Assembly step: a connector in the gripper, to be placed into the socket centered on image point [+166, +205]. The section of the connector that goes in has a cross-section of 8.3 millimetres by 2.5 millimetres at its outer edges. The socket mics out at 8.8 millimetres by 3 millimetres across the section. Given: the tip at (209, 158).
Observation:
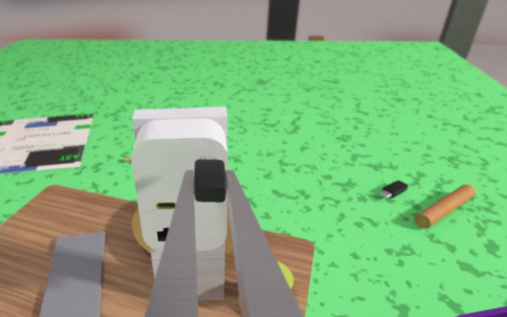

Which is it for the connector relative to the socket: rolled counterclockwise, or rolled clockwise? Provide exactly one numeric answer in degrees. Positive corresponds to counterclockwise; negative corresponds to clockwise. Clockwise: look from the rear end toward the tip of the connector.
-3
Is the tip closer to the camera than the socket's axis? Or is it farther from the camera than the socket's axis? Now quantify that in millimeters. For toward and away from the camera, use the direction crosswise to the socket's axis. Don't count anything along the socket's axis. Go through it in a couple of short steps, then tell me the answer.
Tip at (209, 158), socket at (166, 205)
Gap along the axis ≈ 7.3 mm
Pushed straight in, it lands at (208, 150)
Its miss has a component of 56.8 px closer to the camera
Scale that way ≈ 1.82 px/mm
Offset = 56.8 / 1.82 = 31.2 mm
So: closer, 31.2 mm
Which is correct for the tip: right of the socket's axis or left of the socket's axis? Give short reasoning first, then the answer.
Tip at (209, 158), socket at (166, 205)
Gap along the axis ≈ 7.3 mm
Pushed straight in, it lands at (208, 150)
Its miss has a component of 40.3 px right
Scale that way ≈ 2.21 px/mm
Offset = 40.3 / 2.21 = 18.2 mm
So: right
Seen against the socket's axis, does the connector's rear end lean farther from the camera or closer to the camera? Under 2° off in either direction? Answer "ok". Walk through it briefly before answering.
If it were straight, the connector would be seen about 31° from end-on
It's seen about 26° from end-on
Its rear end leans 31 - 26 = 5° closer to the camera, so its tip points farther from the camera
So: closer
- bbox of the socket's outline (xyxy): [157, 203, 175, 208]
